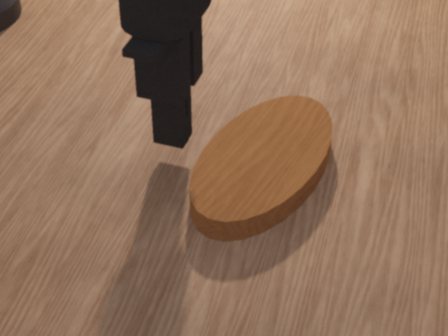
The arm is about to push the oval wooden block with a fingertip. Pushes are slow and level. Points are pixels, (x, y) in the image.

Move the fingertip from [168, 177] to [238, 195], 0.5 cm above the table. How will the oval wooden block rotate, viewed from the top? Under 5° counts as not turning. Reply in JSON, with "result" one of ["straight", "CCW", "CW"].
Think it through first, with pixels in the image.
In the image, it goes mostly right.
The center of mass is at [263, 162].
The push's line passes below the center of mass.
Pushing right, below the center of mass, turns it counterclockwise.
Answer: {"result": "CCW"}
